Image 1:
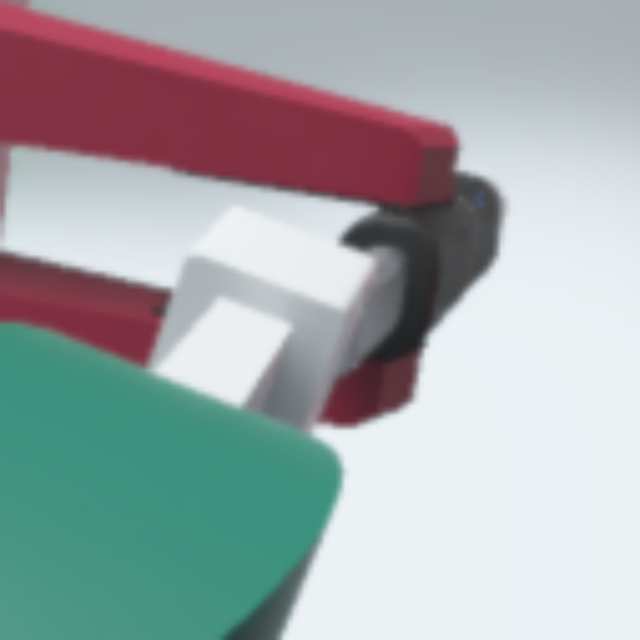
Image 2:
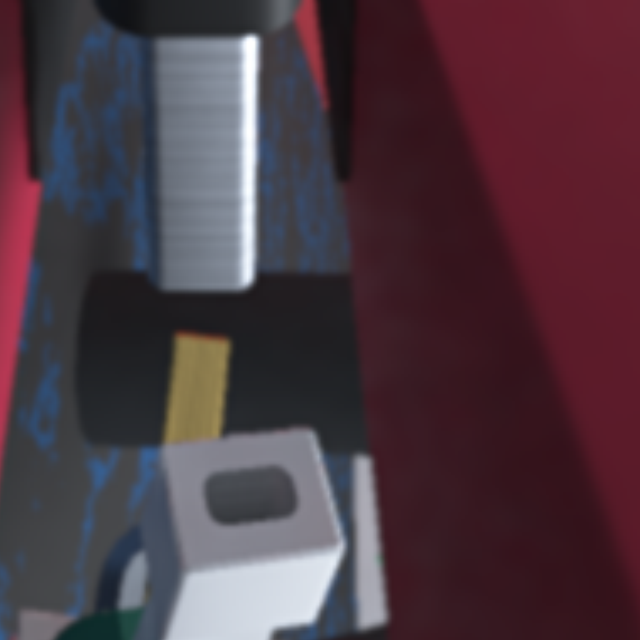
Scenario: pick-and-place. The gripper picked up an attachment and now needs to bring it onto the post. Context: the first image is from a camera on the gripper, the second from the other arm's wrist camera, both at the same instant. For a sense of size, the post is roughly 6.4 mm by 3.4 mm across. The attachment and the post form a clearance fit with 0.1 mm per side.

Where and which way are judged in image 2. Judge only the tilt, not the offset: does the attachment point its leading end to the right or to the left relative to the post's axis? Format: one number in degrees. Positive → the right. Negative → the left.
11
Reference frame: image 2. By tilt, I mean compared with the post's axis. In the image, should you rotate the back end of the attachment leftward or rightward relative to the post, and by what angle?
Rightward, 11°
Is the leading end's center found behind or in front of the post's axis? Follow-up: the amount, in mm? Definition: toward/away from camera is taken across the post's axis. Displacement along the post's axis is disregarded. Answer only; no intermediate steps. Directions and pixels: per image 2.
In front, 0.1 mm
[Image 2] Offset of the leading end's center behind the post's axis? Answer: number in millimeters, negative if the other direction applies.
-0.1
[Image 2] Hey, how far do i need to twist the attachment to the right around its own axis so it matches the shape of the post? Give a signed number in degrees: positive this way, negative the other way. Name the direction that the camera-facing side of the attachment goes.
-12
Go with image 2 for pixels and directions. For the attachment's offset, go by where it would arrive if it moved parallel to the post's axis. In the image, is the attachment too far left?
No
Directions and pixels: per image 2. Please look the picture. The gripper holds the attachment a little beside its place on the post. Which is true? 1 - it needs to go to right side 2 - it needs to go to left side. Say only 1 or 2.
2
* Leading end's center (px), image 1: (270, 326)
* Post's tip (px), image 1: (333, 327)
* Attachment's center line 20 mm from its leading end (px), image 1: (177, 457)
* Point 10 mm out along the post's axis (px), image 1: (307, 348)
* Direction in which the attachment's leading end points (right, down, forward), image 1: [0.35, -0.41, 0.84]
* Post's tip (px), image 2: (200, 264)
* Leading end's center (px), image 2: (250, 494)
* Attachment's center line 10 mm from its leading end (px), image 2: (224, 572)
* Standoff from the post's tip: 24.4 mm
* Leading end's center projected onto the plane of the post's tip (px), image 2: (255, 266)
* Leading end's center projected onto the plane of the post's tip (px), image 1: (340, 278)
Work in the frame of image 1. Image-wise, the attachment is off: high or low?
High
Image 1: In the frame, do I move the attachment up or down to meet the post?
down
